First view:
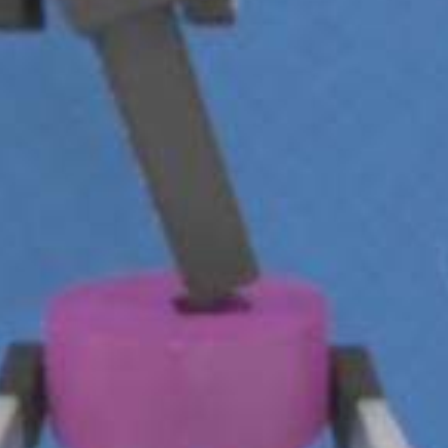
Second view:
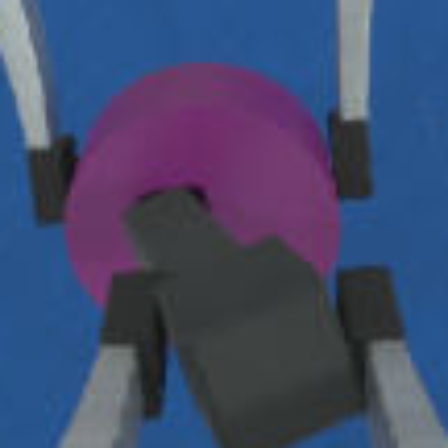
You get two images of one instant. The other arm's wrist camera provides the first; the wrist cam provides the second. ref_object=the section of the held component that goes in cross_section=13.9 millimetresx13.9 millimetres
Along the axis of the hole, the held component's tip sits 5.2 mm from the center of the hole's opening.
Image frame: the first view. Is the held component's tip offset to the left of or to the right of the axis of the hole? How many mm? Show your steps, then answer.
Tip at (219, 278), hole at (211, 304)
Gap along the axis ≈ 5.2 mm
Pushed straight in, it lands at (220, 305)
Its miss has a component of 9.0 px to the right
Scale that way ≈ 5.35 px/mm
Offset = 9.0 / 5.35 = 1.7 mm
=> 1.7 mm right
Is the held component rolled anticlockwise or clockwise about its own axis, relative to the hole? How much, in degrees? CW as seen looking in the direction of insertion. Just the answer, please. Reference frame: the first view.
4° anticlockwise
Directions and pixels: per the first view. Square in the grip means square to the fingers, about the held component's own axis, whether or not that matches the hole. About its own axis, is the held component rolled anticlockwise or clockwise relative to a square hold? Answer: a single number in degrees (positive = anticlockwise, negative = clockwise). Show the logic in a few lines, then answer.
Across its tip, its midline runs from (185, 292) to (254, 264)
Square in the fingers, that would run from (184, 287) to (255, 269)
So it's rolled about 18° anticlockwise
=> 18
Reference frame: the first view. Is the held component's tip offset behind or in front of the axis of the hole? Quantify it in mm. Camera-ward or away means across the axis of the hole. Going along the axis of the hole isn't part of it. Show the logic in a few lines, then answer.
The first view: tip at (219, 278), hole at (211, 304)
The second view: tip at (164, 229), hole at (175, 220)
Let g be the gap along the axis, d the offset away from the first view's camera, and s the offset to the right in the first view
s ≈ 1.7 mm
In the first view it looks 4.7 mm out along the axis: 0.96 g + 0.27 d = 4.7
In the second view it looks 2.0 mm out along the axis: 0.5 g + 0.85 d + 0.17 s = 2.0
Solving: g = 5.2 mm, d = -1.0 mm
=> 1.0 mm in front
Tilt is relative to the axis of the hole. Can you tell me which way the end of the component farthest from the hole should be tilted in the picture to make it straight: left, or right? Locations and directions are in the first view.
Right
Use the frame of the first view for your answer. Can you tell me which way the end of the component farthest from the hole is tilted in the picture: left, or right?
Left
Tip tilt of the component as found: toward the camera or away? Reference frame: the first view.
As found, the tip is tilted 14° away from the camera.
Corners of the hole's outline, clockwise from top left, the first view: (170, 296), (241, 292), (255, 312), (177, 316)
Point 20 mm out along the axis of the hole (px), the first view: (209, 198)
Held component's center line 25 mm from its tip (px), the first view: (176, 156)
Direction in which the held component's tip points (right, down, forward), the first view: [0.31, 0.88, 0.36]
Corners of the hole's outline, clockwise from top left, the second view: (130, 196), (201, 181), (219, 243), (149, 257)
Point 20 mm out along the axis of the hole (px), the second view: (169, 276)
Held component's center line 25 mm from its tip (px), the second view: (193, 267)
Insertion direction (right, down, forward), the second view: [0.00, -0.38, 0.92]
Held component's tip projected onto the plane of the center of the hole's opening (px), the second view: (166, 216)
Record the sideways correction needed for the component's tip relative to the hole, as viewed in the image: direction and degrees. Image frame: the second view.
Right, 13°
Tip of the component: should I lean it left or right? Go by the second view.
Right.
